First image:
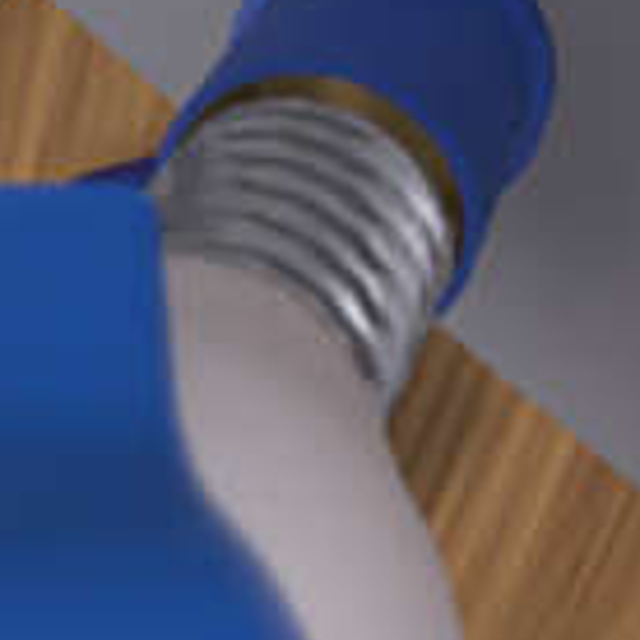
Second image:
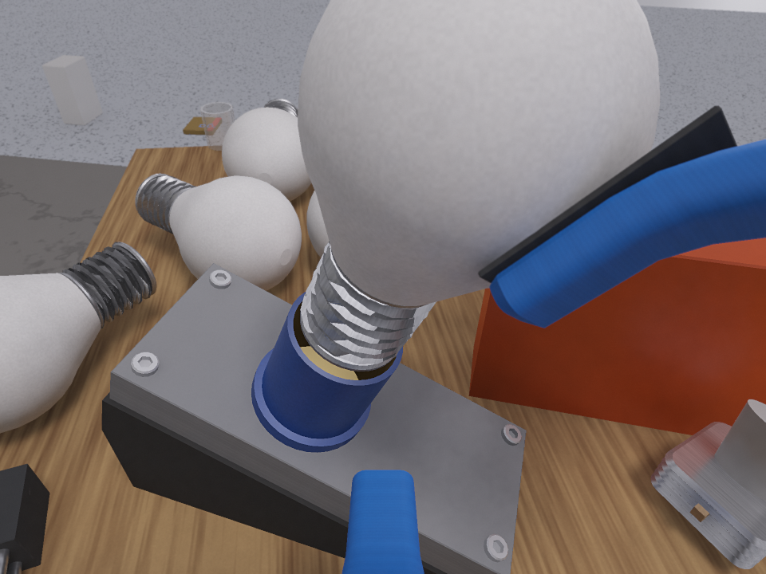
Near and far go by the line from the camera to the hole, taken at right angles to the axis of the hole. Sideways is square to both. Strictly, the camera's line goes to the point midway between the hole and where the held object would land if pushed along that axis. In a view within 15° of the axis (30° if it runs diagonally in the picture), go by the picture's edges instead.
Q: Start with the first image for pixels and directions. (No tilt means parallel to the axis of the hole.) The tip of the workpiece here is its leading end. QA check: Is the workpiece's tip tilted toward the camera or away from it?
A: The tip is tilted 2° toward the camera.
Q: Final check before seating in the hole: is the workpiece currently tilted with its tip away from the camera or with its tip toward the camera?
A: It is tilted with its tip 2° toward the camera.
